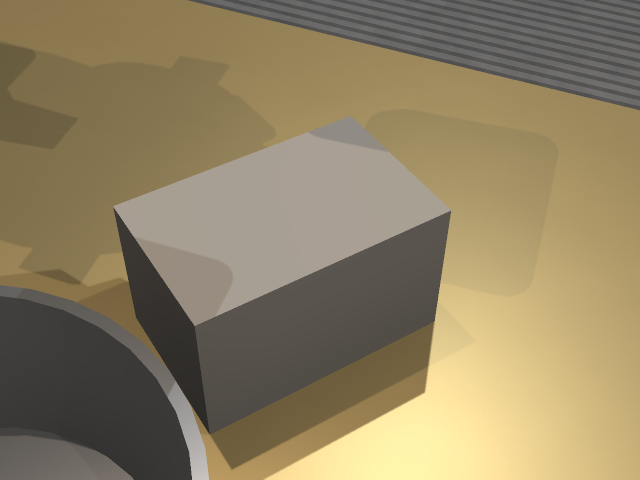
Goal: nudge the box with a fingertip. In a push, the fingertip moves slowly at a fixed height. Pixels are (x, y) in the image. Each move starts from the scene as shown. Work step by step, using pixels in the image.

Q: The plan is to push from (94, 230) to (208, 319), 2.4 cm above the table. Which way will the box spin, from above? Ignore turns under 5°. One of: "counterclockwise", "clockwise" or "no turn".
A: Center of mass: (283, 267)
Looking along the push, its line passes 2.9 cm right of the center of mass.
Pushing on the right turns it counterclockwise.
Answer: counterclockwise

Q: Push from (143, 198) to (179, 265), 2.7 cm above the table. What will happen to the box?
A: Center of mass: (283, 267)
Looking along the push, its line passes 2.8 cm right of the center of mass.
Pushing on the right turns it counterclockwise.
Answer: It slides, and turns counterclockwise by about 20° (seen from above).
